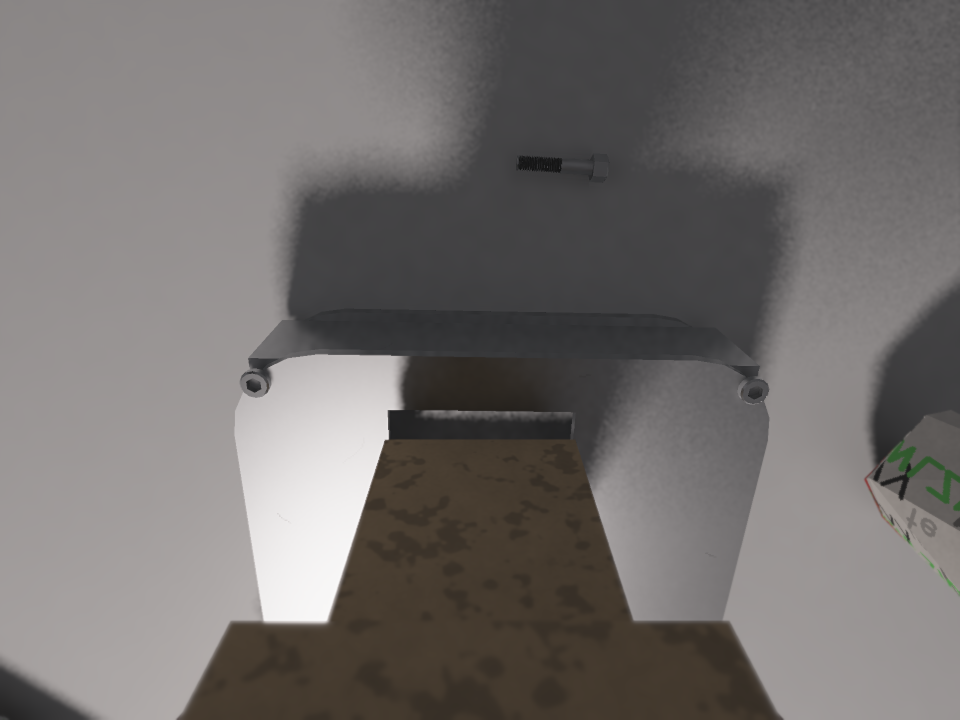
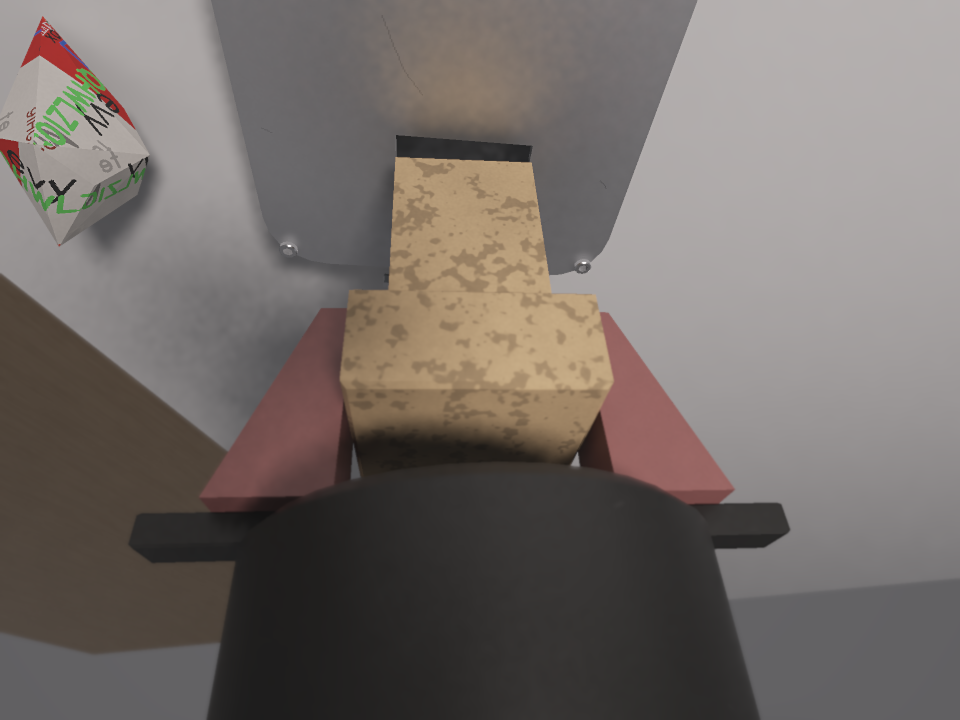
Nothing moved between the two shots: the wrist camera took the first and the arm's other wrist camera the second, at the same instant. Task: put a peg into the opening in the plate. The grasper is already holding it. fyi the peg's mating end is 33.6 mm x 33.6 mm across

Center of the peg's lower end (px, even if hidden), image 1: [479, 515]
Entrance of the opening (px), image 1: [479, 489]
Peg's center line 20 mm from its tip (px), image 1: [479, 592]
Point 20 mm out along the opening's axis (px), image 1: [482, 561]
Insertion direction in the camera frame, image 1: [-0.02, -0.39, 0.92]
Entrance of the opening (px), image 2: [459, 197]
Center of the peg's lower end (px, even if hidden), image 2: [460, 209]
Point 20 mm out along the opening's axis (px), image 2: [460, 245]
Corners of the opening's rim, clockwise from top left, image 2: [395, 135], [532, 145], [512, 248], [396, 241]
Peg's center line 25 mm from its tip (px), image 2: [463, 278]
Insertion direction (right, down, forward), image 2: [-0.03, -0.80, 0.60]
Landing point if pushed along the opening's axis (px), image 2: [460, 193]
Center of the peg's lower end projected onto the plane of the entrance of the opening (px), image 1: [479, 494]

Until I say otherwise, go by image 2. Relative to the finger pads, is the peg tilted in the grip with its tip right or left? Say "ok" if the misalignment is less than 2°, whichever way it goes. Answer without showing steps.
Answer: ok

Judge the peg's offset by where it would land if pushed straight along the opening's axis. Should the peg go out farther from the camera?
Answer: Yes

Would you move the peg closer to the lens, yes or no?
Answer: No

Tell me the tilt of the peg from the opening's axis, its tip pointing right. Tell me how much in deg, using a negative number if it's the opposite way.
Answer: -1

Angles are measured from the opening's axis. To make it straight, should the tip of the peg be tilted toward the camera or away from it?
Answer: The tip should be tilted 3° away from the camera.

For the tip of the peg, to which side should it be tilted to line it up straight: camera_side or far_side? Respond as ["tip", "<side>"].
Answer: ["tip", "far_side"]

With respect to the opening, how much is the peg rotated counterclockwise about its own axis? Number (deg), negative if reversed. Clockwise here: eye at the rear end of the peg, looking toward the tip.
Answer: +1

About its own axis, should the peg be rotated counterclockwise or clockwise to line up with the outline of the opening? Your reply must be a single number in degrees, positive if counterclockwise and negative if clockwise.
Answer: -1

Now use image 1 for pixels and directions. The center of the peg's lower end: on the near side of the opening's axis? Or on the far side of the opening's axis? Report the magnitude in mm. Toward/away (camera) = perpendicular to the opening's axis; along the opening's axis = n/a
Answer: 1 mm to the far side
